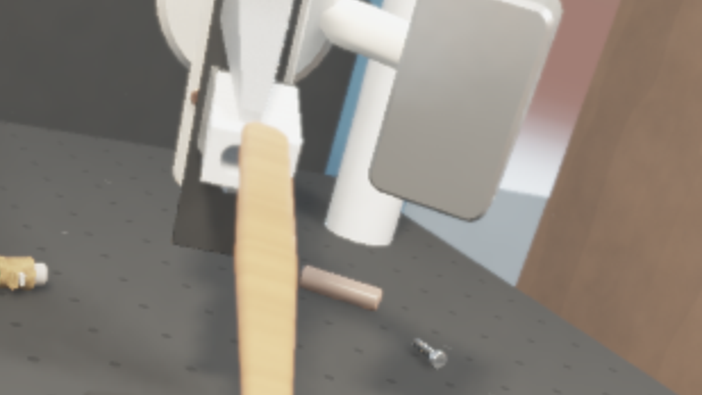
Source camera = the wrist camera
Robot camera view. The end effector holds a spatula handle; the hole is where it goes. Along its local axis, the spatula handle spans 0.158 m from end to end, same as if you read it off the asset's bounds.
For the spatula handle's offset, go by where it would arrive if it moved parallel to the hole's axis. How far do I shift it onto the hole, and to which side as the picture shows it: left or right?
2.9 mm to the left

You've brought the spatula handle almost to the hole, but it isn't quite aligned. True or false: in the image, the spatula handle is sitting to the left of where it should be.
False

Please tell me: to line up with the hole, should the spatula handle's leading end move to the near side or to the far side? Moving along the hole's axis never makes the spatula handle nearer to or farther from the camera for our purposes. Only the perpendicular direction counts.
Far side

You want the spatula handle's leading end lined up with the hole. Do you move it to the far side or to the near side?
Far side

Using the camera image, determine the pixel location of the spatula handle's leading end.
(265, 129)

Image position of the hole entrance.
(250, 162)

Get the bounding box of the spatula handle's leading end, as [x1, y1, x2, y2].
[250, 121, 279, 137]

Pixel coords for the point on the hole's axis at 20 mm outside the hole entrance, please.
(249, 201)

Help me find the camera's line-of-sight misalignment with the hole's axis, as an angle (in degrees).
20.6

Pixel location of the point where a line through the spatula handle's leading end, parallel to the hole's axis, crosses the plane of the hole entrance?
(265, 124)
